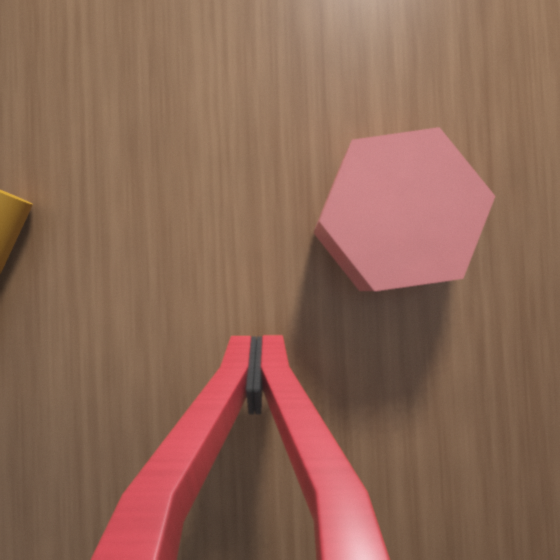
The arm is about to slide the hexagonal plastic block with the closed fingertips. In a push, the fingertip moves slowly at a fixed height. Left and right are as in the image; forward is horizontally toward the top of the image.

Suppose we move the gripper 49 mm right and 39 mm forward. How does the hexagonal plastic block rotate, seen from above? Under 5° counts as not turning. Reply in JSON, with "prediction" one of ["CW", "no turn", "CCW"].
{"prediction": "CCW"}
